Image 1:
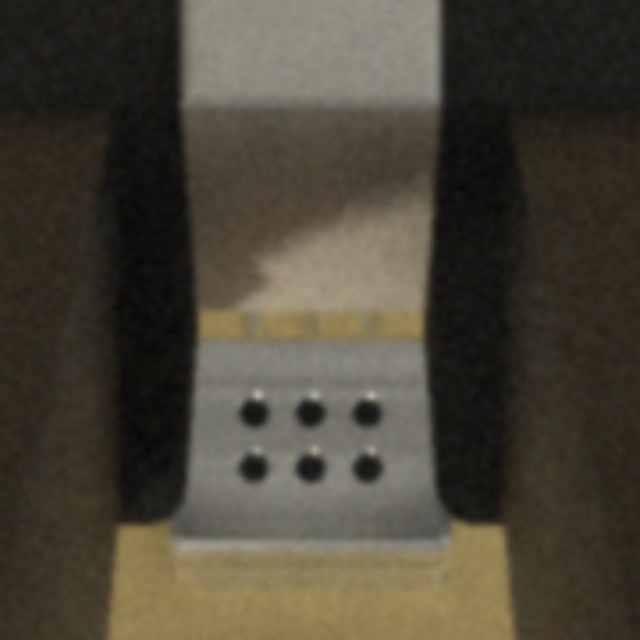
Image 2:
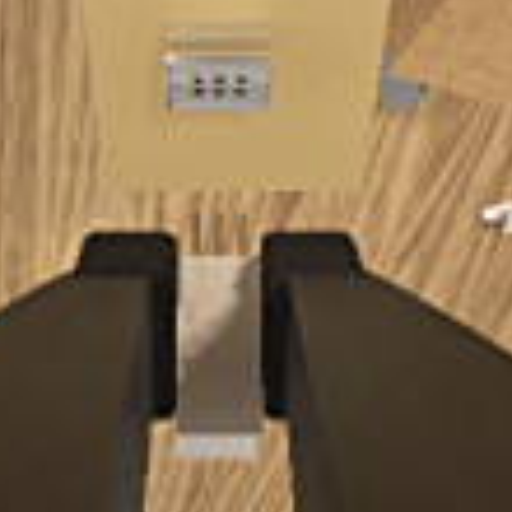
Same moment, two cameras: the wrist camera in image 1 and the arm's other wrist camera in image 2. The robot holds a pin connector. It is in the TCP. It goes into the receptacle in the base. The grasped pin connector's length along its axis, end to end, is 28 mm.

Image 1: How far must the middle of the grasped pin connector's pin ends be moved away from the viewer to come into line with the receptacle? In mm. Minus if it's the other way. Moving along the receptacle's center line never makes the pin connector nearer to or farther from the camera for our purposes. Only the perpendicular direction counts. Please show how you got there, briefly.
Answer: Image 1: tip at [311, 292], receptacle at [310, 439]
Image 2: tip at [219, 221], receptacle at [219, 87]
Let g be the gap along the axis, d the offset away from image 1's camera, and s the offset to the right in image 1
s ≈ -0.1 mm
In image 1 it looks 5.8 mm out along the axis: 0.3 g + 0.96 d = 5.8
In image 2 it looks 14.9 mm out along the axis: 0.78 g + 0.63 d - 0.01 s = 14.9
Solving: g = 19.0 mm, d = 0.1 mm
Final answer: -0.1
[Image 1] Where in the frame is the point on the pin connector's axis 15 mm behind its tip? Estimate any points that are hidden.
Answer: [311, 156]
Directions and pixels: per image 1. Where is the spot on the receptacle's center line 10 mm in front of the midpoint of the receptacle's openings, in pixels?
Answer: [312, 367]
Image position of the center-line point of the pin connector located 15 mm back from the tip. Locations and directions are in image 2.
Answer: [219, 339]
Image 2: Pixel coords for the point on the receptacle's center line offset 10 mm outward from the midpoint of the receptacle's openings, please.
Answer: [218, 154]
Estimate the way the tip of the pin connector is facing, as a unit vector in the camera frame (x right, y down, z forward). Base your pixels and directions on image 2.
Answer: [0.00, -0.81, 0.58]
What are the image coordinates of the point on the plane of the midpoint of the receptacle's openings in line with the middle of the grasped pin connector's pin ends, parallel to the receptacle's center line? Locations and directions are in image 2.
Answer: [220, 87]
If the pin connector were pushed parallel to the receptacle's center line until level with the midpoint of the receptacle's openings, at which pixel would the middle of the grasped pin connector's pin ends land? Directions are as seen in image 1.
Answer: [308, 436]
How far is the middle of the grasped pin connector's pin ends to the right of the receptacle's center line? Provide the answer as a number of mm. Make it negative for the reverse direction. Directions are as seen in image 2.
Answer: 0.1
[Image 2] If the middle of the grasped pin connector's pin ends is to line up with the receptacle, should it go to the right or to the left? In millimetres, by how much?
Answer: left, 0.1 mm
